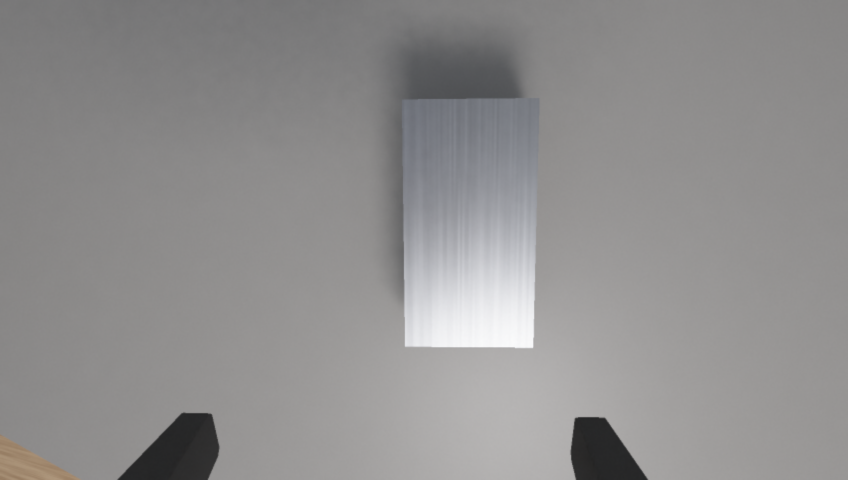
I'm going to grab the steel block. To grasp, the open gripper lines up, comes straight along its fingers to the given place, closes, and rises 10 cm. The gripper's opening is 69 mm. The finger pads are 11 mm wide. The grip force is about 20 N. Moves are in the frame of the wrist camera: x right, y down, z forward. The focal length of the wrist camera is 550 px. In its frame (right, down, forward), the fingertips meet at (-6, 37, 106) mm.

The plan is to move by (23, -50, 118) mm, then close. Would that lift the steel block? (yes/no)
yes
